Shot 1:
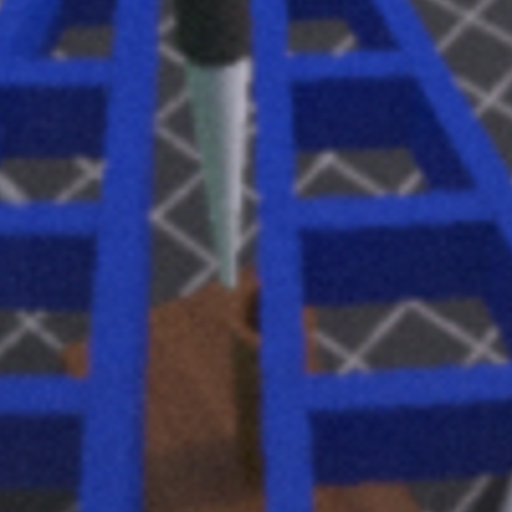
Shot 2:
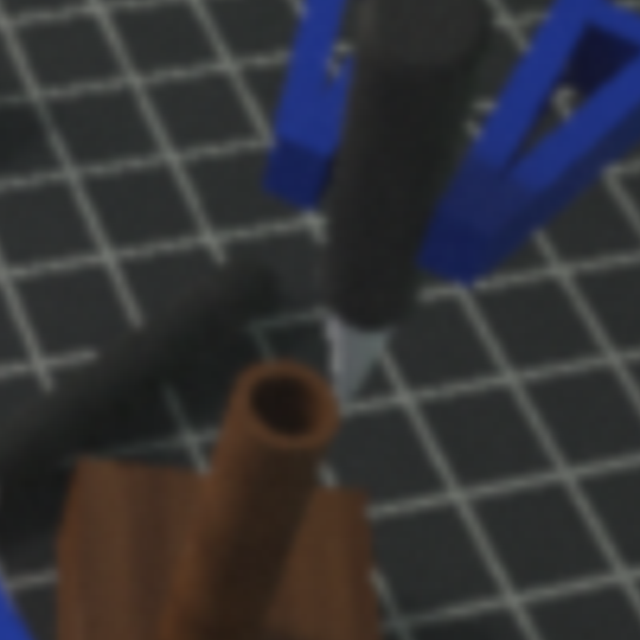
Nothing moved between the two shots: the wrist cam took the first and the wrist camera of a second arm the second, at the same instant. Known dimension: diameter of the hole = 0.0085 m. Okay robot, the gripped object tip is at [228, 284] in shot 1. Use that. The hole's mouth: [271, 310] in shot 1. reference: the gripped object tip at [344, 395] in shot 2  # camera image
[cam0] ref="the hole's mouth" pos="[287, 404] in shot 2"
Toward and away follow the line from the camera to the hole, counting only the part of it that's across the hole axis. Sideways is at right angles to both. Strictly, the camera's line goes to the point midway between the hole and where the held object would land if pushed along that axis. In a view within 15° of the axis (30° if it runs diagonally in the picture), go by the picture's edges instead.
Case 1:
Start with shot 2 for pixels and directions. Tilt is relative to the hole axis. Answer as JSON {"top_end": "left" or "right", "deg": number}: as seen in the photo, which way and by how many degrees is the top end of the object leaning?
{"top_end": "left", "deg": 3}

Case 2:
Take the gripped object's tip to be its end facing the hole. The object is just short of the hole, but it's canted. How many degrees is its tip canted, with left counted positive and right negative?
-3°

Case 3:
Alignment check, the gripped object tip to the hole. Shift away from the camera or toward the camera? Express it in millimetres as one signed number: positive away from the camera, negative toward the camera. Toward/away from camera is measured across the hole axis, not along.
1.2

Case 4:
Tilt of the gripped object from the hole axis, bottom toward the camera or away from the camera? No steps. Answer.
Away

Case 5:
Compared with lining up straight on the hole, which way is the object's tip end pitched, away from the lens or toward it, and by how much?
Away from the lens, 22°
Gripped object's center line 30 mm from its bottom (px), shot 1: [217, 89]
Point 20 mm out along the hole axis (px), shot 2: [326, 291]
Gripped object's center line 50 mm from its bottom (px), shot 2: [380, 230]
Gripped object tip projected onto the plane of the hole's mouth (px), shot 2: [331, 431]
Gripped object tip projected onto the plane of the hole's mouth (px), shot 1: [230, 309]
